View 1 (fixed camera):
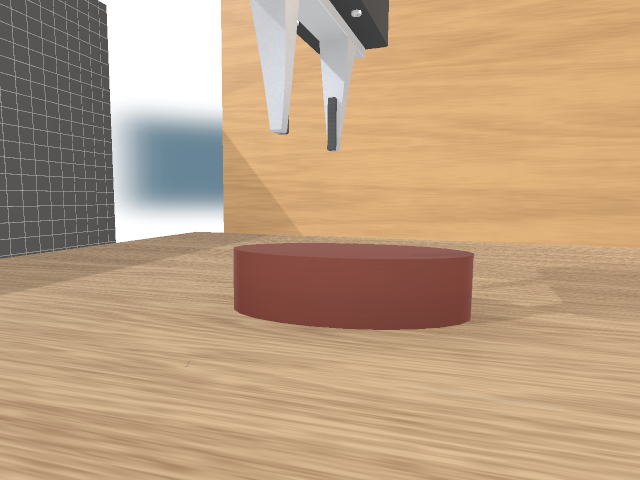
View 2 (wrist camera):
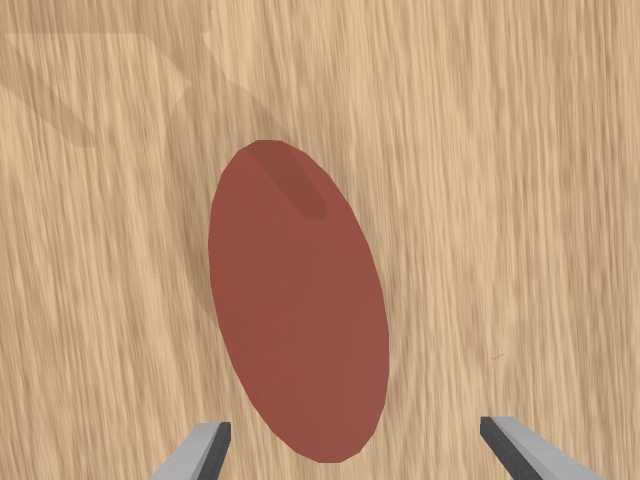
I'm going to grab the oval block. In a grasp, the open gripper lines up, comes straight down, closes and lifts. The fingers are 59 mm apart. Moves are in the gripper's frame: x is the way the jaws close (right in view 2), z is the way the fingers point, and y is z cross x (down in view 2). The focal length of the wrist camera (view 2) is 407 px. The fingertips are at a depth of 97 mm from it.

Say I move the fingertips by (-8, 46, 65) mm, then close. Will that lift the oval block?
No

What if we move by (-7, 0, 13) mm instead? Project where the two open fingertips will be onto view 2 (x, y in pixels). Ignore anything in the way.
(213, 404) and (433, 400)
